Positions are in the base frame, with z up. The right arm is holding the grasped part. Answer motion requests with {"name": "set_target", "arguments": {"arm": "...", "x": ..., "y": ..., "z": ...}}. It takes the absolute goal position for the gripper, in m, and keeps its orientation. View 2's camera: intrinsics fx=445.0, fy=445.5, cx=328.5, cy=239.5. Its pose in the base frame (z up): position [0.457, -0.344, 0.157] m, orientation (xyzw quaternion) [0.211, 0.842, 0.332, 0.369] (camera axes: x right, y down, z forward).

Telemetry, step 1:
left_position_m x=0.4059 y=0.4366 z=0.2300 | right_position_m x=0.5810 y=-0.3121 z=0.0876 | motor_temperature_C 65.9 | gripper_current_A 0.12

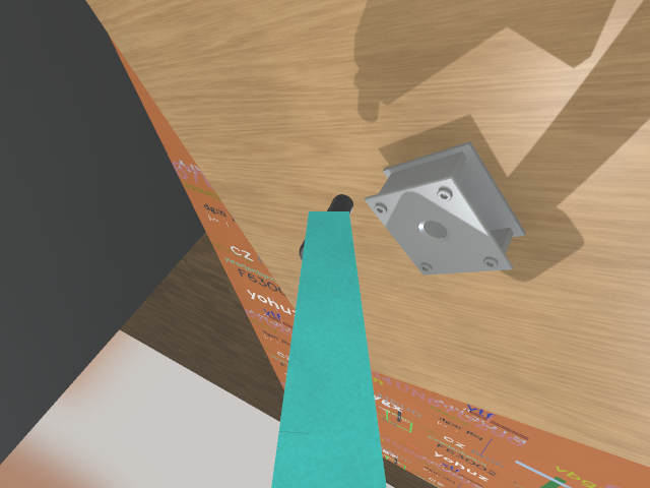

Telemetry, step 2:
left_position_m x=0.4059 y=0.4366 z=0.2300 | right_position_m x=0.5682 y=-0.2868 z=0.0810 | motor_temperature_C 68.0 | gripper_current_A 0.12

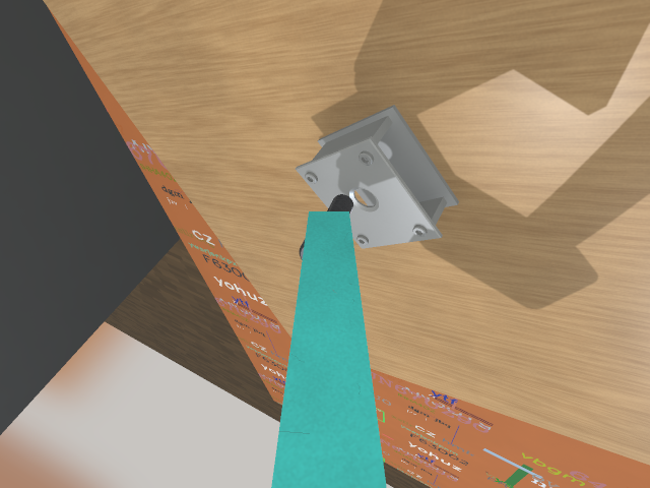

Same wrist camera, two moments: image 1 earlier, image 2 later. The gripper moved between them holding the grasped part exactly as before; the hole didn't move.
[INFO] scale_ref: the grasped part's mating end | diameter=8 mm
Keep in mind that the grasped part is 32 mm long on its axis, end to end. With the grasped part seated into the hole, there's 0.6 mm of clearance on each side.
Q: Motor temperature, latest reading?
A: 68.0 C
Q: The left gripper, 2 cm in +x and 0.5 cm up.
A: {"name": "set_target", "arguments": {"arm": "left", "x": 0.4259, "y": 0.4366, "z": 0.2350}}
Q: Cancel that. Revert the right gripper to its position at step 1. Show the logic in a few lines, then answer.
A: Now at x=0.5682 y=-0.2868 z=0.0810
Move by x=0.0128 y=-0.0253 z=0.0066
x: 0.5682 + 0.0128 = 0.5810
y: -0.2868 - 0.0253 = -0.3121
z: 0.0810 + 0.0066 = 0.0876
=> {"name": "set_target", "arguments": {"arm": "right", "x": 0.5810, "y": -0.3121, "z": 0.0876}}
